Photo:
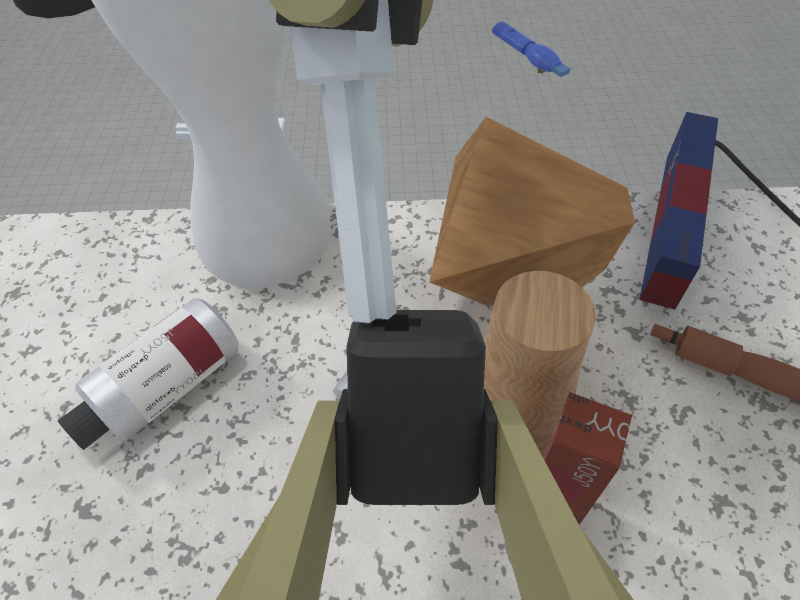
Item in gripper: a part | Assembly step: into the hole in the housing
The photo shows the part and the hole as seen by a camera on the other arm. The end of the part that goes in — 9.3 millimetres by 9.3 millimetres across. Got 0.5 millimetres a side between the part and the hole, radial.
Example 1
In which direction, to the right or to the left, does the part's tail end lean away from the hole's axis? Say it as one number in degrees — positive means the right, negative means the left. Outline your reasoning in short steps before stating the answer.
Leading end at [372, 315]
50 mm back along its center line: [344, 58]
If it were straight, that would be at [368, 57]
The difference has a component of 24.0 px to the left
At about 5.49 px/mm, that's 24.0 / 5.49 = 4.4 mm
Its tail end leans asin(4.4 / 50) = 5° that way, so its leading end points to the right
=> -5
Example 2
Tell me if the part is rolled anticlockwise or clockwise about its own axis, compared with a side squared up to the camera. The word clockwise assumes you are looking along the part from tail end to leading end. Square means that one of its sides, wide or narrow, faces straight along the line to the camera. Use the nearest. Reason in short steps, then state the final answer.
Across its leading end, its midline runs from [353, 314] to [392, 317]
Square to the camera, that would run from [350, 318] to [394, 313]
So it's rolled about 31° clockwise
=> clockwise
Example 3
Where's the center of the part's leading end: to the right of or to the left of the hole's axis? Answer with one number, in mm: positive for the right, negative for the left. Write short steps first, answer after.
Leading end at [372, 315], hole at [396, 322]
Gap along the axis ≈ 1.5 mm
Pushed straight in, it lands at [372, 322]
Its miss has a component of 24.1 px to the left
Scale that way ≈ 4.79 px/mm
Offset = 24.1 / 4.79 = 5.0 mm
=> -5.0
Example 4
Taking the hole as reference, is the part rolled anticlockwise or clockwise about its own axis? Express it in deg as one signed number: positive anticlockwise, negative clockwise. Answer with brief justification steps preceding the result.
Across its leading end, its midline runs from [353, 314] to [392, 317]
Matched to the hole, that would run from [350, 317] to [394, 314]
So it's rolled about 26° clockwise
=> -26
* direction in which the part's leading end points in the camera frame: [0.09, 0.95, 0.31]
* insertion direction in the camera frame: [0.00, 0.95, 0.31]
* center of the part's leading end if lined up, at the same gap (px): [396, 315]
